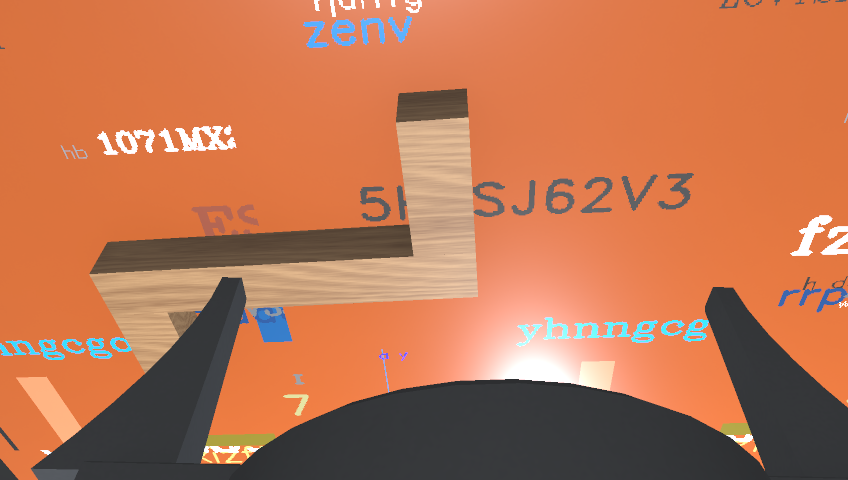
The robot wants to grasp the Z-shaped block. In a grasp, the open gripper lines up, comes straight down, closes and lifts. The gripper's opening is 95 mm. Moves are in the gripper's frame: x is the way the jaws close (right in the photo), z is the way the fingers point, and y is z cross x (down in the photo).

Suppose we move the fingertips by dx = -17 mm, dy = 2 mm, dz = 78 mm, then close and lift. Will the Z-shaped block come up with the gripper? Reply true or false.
true

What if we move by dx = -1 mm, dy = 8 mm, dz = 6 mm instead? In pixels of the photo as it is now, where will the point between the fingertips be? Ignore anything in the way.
(467, 298)

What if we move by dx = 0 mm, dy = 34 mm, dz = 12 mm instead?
(465, 354)

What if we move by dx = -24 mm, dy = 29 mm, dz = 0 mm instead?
(365, 377)

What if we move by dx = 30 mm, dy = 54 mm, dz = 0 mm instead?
(581, 444)
